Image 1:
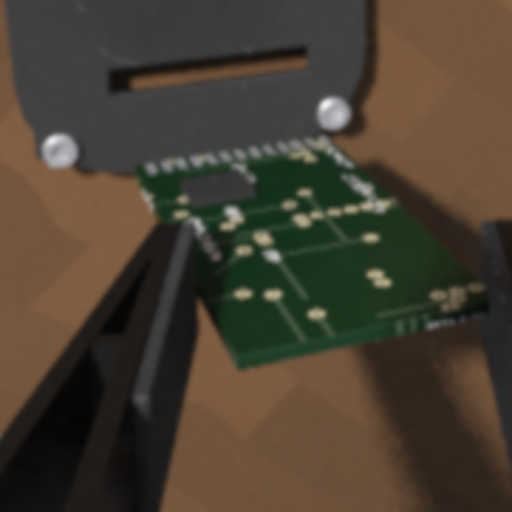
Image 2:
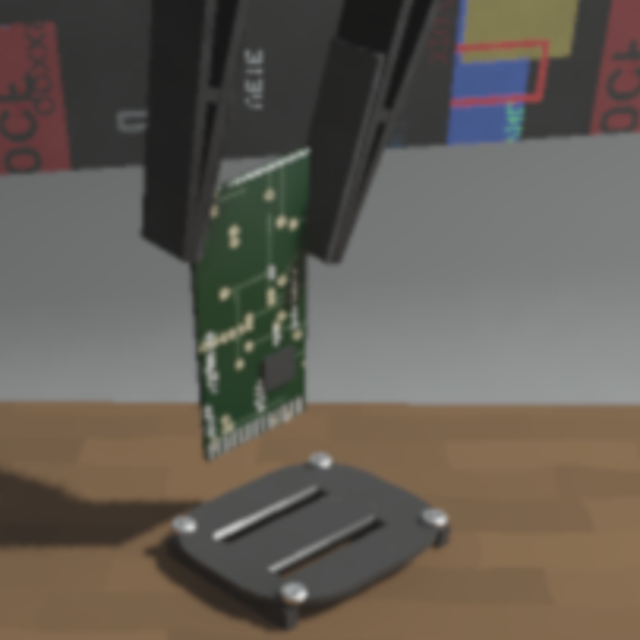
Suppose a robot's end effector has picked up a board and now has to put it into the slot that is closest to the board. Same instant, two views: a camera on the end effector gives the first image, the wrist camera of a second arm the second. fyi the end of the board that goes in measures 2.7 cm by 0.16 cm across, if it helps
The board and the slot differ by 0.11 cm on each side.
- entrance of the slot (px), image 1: (211, 71)
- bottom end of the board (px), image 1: (232, 155)
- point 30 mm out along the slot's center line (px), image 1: (250, 160)
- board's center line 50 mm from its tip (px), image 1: (364, 323)
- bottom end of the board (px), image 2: (255, 434)
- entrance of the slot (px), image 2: (273, 514)
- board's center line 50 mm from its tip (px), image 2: (248, 188)
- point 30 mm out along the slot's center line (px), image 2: (273, 380)
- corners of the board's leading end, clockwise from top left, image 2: (203, 459), (300, 407), (305, 410), (208, 463)
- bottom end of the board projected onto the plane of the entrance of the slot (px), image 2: (256, 504)
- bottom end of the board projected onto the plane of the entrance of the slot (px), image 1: (213, 107)
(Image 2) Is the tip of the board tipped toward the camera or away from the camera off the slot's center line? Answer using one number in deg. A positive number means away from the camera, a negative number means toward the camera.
+7.3
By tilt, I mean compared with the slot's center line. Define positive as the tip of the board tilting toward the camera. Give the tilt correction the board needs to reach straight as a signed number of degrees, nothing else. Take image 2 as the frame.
7.3
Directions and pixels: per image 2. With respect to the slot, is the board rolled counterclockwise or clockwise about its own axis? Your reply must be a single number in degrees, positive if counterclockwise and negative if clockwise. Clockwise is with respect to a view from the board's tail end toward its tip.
-1.3
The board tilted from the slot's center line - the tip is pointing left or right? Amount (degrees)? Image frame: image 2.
right, 0.6 deg
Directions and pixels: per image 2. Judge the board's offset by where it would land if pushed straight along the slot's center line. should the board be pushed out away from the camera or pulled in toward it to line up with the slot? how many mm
pulled in toward the camera, 4.4 mm
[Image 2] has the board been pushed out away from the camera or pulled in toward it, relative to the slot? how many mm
pushed out away from the camera, 4.4 mm
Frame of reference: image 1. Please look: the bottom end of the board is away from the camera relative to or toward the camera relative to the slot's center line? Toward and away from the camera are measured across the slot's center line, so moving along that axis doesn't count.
away
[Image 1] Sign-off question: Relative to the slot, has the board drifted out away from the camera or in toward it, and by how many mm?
Out away from the camera, 5.5 mm
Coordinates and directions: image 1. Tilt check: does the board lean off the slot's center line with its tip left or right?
left
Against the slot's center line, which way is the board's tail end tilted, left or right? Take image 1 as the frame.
right
